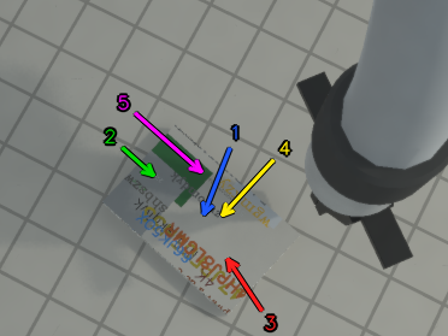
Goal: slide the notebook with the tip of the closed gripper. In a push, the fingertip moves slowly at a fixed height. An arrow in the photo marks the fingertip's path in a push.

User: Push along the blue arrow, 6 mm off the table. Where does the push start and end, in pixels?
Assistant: From (229, 149) to (204, 213)

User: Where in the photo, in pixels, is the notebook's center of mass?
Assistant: (200, 219)

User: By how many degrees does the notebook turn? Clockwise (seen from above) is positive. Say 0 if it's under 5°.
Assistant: 0
